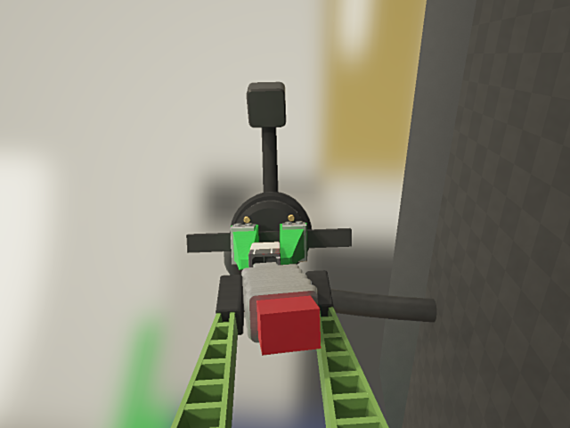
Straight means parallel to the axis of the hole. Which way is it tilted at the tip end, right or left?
left
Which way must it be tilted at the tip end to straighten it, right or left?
right
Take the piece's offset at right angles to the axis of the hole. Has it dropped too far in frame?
No
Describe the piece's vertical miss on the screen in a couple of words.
Too far up
